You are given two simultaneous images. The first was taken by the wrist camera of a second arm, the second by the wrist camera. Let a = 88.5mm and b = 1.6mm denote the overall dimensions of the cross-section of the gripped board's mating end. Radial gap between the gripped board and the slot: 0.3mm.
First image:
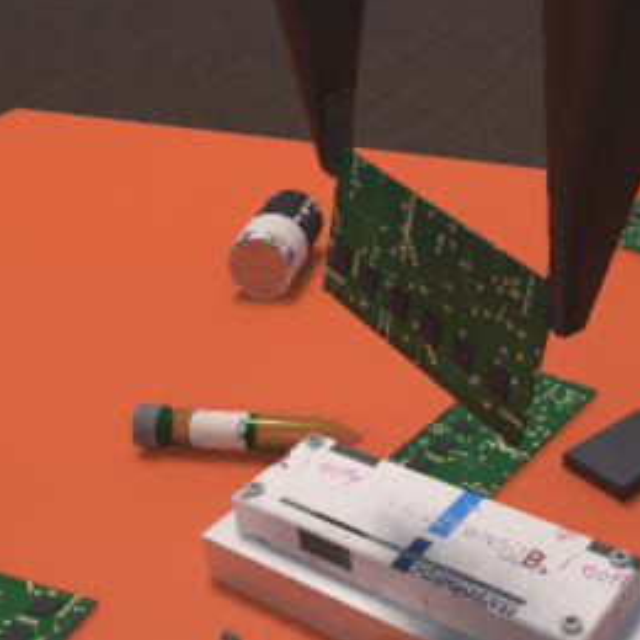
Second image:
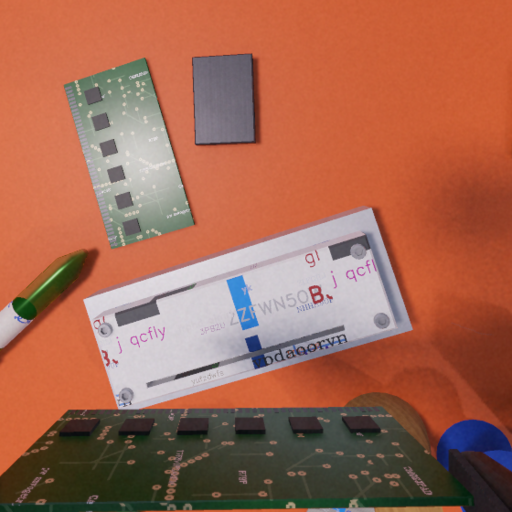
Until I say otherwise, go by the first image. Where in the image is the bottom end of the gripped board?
[411, 361]

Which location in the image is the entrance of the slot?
[394, 547]

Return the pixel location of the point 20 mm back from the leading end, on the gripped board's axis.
[423, 297]

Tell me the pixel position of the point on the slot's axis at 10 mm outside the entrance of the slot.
[392, 521]

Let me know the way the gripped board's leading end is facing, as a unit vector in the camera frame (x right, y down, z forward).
[-0.18, 0.86, 0.48]

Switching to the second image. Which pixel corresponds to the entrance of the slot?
[243, 357]

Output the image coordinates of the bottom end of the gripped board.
[226, 410]

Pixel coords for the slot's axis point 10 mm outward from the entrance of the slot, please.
[241, 367]

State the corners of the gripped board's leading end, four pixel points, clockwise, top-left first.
[76, 409], [374, 406], [374, 412], [76, 415]

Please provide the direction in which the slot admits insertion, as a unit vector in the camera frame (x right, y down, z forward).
[0.09, -0.01, 1.00]

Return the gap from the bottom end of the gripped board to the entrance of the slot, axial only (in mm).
61 mm

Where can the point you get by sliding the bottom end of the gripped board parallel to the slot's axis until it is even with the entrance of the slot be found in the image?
[243, 332]

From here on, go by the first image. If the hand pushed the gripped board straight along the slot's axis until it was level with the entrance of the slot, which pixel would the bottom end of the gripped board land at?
[423, 532]

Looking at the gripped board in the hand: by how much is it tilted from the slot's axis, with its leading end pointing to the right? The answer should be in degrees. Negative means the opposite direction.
-12

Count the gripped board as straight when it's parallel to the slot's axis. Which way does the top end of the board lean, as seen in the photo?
Right

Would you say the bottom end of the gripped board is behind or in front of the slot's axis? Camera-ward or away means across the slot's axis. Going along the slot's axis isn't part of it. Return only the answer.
behind

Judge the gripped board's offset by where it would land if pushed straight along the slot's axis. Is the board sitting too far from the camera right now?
Yes

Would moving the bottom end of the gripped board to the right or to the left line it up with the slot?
left

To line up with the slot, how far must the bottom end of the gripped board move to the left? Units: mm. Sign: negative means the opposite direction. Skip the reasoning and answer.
9

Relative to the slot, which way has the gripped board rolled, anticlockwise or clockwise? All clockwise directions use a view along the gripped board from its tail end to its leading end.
clockwise

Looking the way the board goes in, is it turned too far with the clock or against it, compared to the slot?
With it

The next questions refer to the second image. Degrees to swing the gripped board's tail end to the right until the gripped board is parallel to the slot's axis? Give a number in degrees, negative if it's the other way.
-5

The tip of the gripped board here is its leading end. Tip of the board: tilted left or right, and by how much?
Left by 5°
